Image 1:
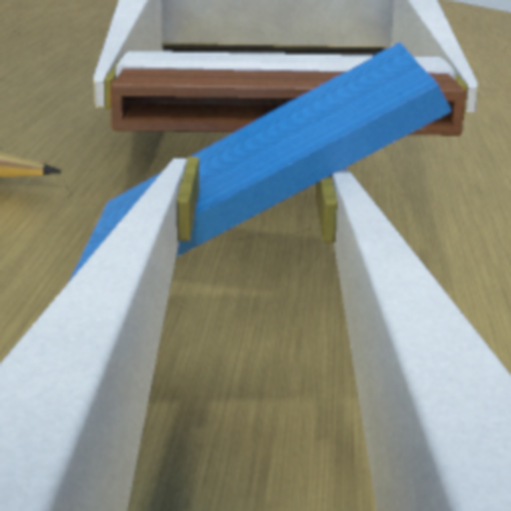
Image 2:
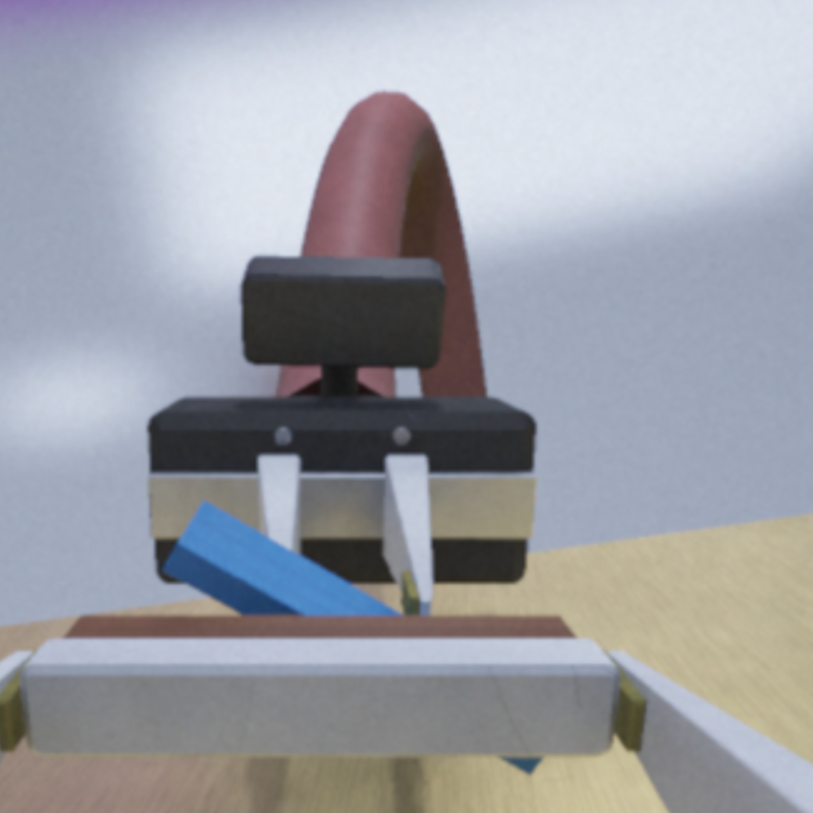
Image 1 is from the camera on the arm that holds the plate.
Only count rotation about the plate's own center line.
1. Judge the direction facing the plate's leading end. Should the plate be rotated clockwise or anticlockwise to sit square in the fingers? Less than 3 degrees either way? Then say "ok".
Anticlockwise
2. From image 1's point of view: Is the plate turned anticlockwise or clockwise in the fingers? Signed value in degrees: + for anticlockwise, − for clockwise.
+31
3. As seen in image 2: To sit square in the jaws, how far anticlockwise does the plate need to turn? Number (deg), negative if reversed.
+31
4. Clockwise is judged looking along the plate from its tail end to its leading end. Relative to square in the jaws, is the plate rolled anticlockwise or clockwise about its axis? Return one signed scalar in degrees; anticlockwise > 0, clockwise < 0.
+31
